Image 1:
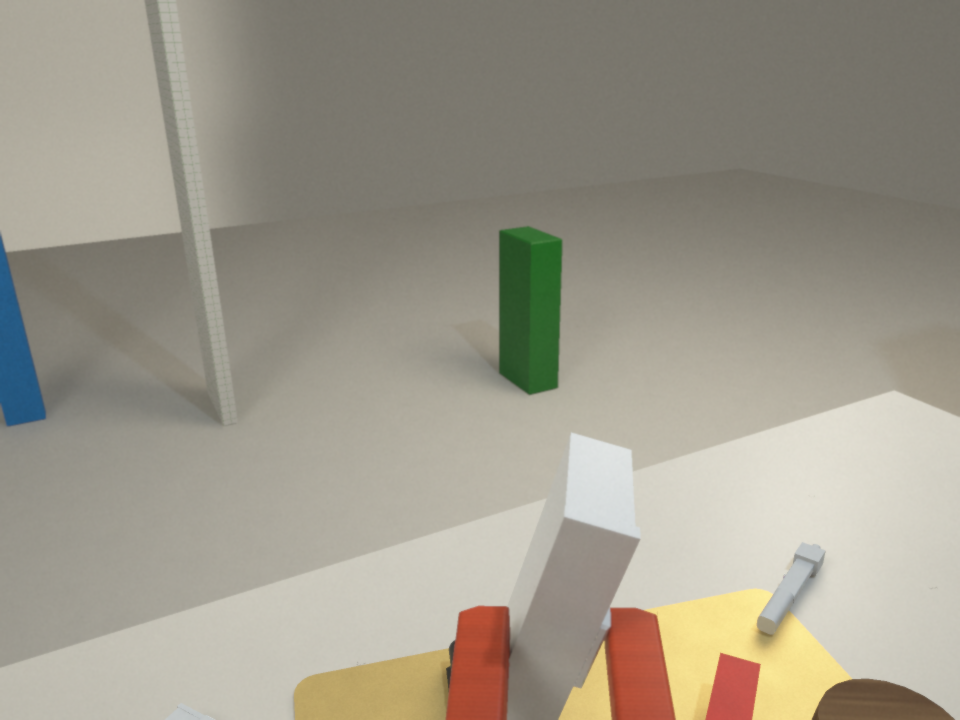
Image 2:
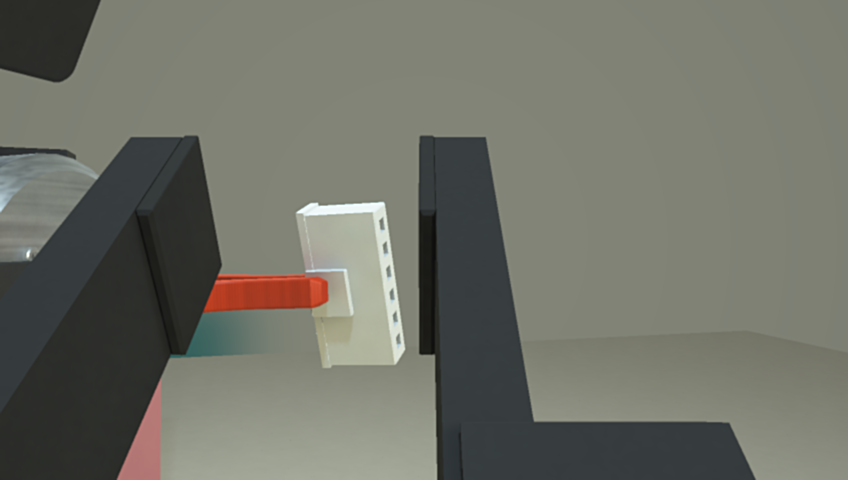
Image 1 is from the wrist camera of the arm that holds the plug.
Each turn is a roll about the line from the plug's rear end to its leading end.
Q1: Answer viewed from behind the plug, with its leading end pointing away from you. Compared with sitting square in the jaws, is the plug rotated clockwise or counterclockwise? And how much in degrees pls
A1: Clockwise, 16.9 degrees

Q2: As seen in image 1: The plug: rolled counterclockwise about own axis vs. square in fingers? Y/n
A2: No

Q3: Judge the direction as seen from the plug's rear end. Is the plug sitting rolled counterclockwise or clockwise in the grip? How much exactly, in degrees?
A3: Clockwise, 16.9 degrees
